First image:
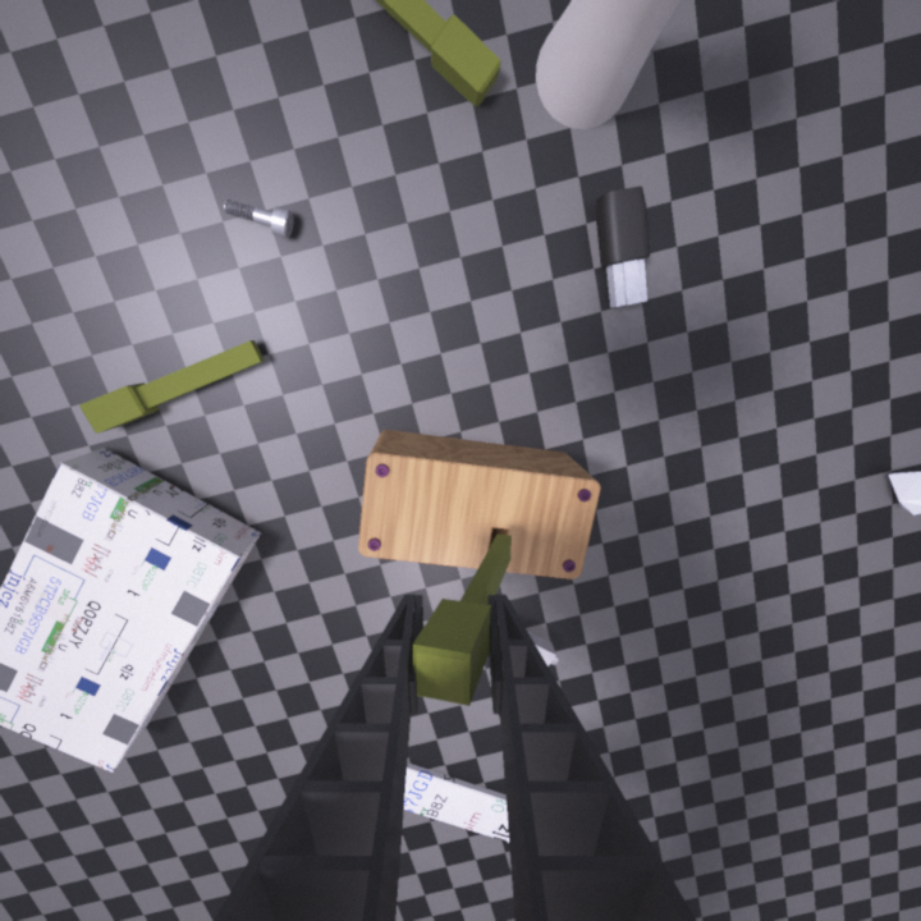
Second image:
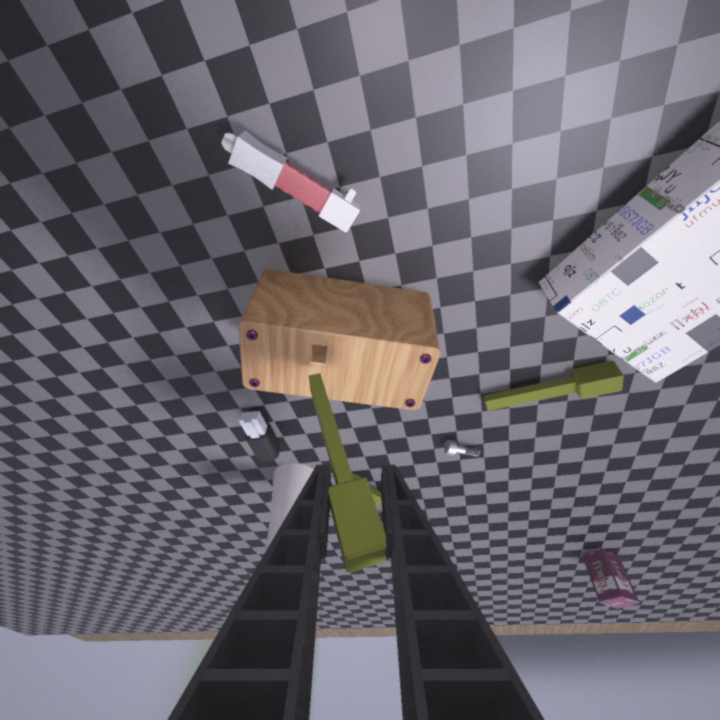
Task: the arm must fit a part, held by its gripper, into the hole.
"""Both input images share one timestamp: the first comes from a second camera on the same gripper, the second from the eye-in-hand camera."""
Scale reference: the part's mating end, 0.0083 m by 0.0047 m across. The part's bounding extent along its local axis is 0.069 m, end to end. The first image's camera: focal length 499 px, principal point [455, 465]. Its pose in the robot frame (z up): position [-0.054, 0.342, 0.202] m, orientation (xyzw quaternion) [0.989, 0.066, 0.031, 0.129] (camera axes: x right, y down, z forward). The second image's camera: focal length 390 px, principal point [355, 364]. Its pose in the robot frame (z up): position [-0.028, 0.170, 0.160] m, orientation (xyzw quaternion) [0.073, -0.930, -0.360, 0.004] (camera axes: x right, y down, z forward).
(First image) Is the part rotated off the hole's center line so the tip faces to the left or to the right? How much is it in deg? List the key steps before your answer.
Tip at [504, 546]
50 mm back along its center line: [464, 628]
If it were straight, that would be at [534, 637]
The difference has a component of 64.0 px to the left
At about 4.34 px/mm, that's 64.0 / 4.34 = 14.7 mm
Its rear end leans asin(14.7 / 50) = 17° that way, so its tip points to the right
Answer: right, 17°
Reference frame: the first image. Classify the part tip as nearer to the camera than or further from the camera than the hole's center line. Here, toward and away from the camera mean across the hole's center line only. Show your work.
The first image: tip at [504, 546], hole at [498, 541]
The second image: tip at [315, 381], hole at [318, 354]
Let g be the gap along the axis, d the offset away from the first image's camera, and s the offset to the right in the first image
s ≈ 1.2 mm
In the first image it looks 2.3 mm out along the axis: 0.42 g + 0.91 d - 0.01 s = 2.3
In the second image it looks 10.5 mm out along the axis: 0.66 g - 0.65 d + 0.36 s = 10.5
Solving: g = 12.2 mm, d = -3.1 mm
Answer: nearer
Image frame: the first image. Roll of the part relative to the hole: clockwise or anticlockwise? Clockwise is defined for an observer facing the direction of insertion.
anticlockwise
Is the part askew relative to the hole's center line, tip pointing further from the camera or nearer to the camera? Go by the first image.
further
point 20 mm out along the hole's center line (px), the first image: [506, 567]
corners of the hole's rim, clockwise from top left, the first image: [492, 527], [508, 529], [504, 554], [488, 552]
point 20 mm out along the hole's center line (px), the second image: [312, 390]
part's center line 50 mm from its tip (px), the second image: [349, 497]
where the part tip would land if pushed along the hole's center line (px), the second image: [318, 360]
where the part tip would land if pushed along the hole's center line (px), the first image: [499, 532]
